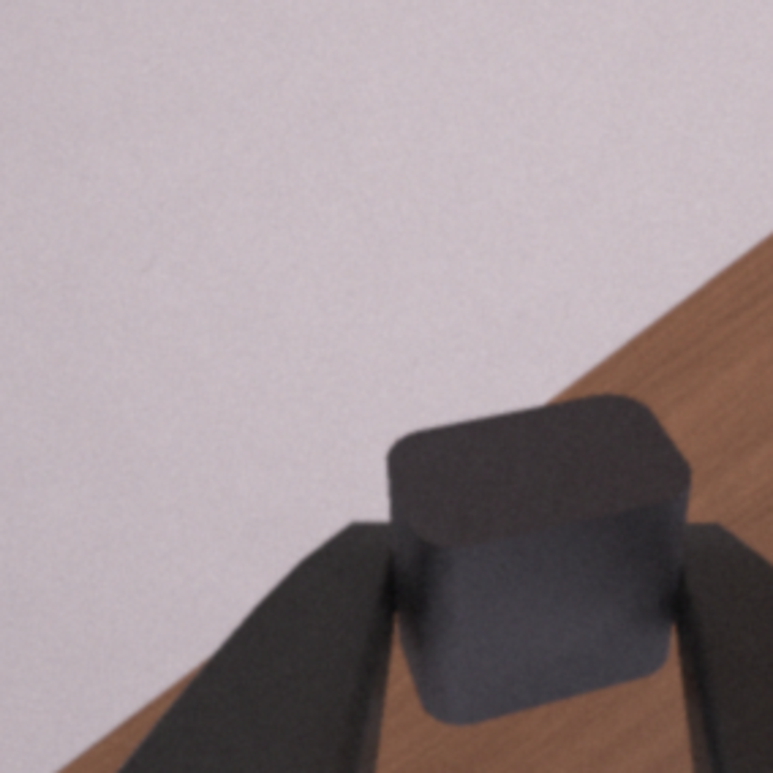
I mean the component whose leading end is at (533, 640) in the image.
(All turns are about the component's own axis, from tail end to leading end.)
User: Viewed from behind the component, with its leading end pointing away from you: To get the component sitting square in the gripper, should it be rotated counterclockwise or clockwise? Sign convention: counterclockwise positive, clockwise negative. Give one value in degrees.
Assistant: -20
